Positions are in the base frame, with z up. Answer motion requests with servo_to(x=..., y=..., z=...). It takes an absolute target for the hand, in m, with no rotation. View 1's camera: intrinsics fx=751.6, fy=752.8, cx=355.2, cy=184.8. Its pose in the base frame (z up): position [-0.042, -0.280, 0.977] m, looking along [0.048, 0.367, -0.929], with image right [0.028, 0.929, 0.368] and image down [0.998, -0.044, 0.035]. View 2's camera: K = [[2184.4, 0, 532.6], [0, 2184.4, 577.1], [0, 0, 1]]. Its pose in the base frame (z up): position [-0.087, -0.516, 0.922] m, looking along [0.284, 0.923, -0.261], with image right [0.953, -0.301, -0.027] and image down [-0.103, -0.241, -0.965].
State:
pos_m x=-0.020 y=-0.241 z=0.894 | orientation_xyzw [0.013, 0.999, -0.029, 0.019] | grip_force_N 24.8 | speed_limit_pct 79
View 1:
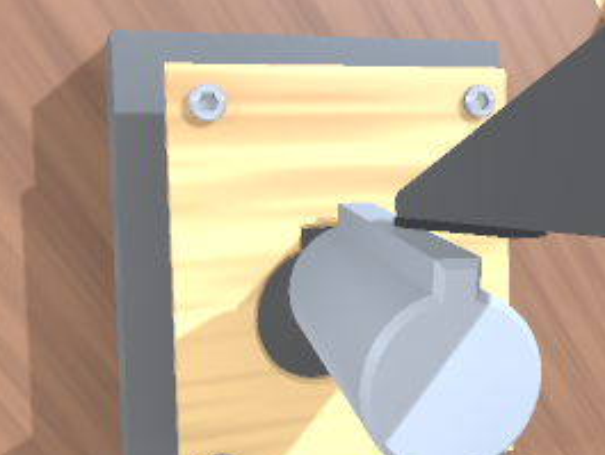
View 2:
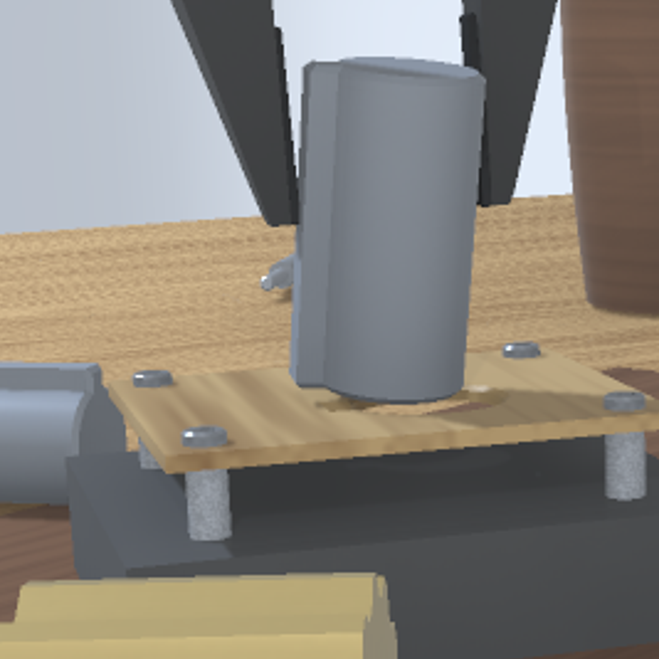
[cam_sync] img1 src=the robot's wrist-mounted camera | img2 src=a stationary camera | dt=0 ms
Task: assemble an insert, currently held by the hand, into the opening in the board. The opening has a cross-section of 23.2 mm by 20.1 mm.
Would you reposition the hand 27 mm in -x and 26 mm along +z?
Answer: servo_to(x=-0.047, y=-0.241, z=0.920)
